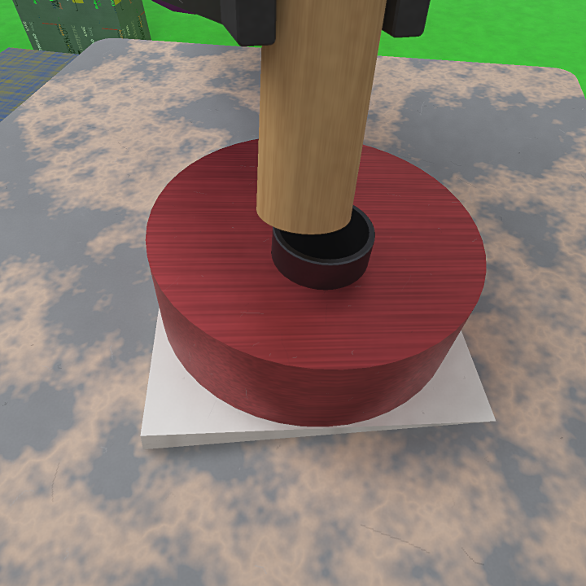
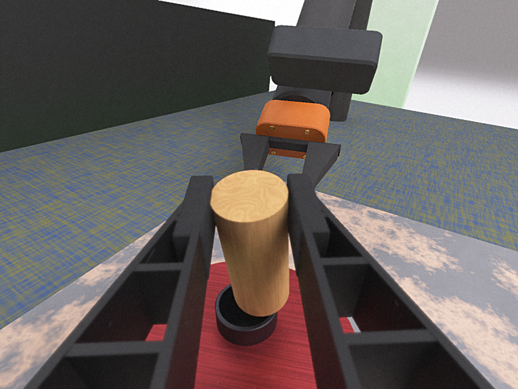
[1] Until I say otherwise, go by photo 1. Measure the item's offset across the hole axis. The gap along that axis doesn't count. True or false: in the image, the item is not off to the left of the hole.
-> False

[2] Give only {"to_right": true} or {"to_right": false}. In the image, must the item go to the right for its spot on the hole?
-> {"to_right": true}

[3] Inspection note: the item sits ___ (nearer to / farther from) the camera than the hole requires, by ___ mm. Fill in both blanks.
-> Nearer to, 4 mm

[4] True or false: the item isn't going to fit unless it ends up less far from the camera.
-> False

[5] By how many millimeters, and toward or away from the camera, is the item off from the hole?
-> 4 mm toward the camera.

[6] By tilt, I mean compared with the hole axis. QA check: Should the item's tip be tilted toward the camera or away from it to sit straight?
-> The tip should be tilted 13.2° away from the camera.

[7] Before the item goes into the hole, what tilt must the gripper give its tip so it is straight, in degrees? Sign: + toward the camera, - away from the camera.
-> -13.2°

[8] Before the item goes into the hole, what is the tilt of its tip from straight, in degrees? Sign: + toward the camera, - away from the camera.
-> +13.2°
